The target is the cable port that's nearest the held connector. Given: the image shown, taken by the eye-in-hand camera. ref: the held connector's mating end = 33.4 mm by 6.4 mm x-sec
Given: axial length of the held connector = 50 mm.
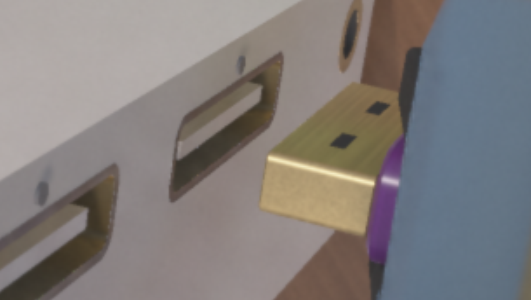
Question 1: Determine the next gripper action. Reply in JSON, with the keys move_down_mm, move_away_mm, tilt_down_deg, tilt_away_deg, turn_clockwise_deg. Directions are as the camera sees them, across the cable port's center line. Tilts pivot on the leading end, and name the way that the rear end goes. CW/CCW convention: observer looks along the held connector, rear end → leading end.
{"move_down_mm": -0.1, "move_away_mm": 0.2, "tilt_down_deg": 0, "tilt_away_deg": 0, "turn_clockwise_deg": 0}
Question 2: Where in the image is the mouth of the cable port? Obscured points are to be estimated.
(230, 121)
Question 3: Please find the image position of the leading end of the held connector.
(308, 141)
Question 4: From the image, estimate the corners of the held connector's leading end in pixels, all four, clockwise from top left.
(266, 151), (352, 79), (343, 132), (256, 213)
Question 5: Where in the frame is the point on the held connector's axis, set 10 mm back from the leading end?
(398, 162)
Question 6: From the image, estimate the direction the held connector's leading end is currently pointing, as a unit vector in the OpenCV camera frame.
[-0.95, -0.23, 0.21]
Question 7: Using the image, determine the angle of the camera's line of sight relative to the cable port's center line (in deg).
74°
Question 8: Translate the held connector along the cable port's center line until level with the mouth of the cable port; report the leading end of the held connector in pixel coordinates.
(229, 122)
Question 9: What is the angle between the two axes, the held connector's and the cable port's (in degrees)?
0°
